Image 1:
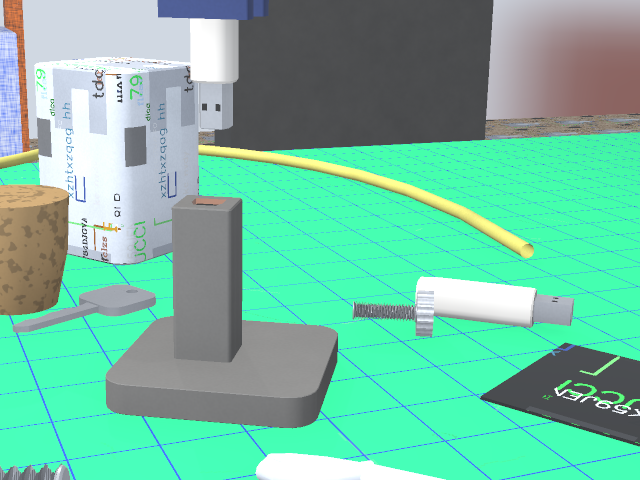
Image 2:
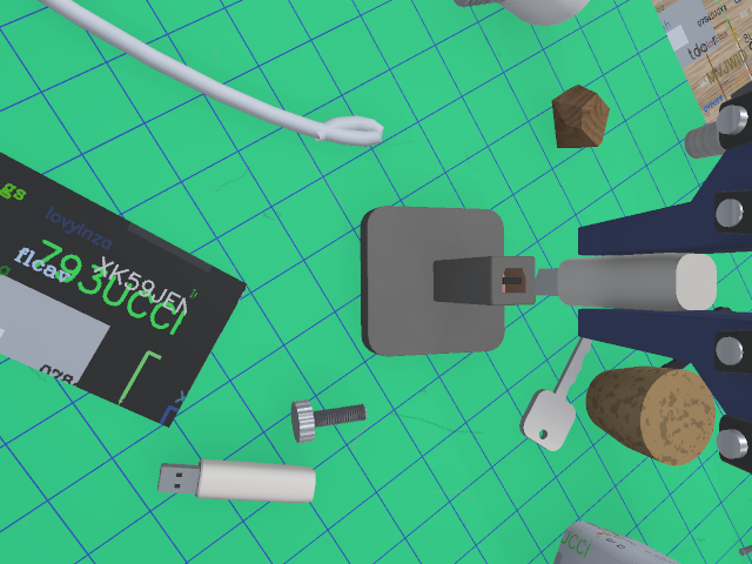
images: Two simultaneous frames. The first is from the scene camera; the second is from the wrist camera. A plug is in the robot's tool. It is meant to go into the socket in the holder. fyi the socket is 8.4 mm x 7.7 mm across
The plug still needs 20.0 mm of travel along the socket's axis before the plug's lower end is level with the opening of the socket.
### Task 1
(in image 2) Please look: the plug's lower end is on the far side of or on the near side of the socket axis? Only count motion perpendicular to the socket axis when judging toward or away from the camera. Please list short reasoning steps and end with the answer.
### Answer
Image 2: tip at [547, 282], socket at [514, 280]
Image 1: tip at [214, 127], socket at [207, 201]
Let g be the gap along the axis, d the offset away from image 2's camera, and s the offset downward in image 2
s ≈ 0.4 mm
In image 2 it looks 8.9 mm out along the axis: 0.53 g + 0.85 d = 8.9
In image 1 it looks 19.4 mm out along the axis: 0.97 g + 0.06 d + 0.21 s = 19.4
Solving: g = 20.0 mm, d = -2.0 mm
Answer: near side
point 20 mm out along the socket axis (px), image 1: [207, 127]
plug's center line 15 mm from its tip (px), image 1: [214, 69]
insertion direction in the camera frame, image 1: [-0.02, 0.97, 0.26]
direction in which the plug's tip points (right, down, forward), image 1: [-0.02, 0.97, 0.26]
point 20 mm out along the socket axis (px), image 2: [553, 280]
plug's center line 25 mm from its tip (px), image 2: [609, 282]
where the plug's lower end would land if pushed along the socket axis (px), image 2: [508, 282]
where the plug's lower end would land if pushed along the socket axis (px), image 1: [215, 202]
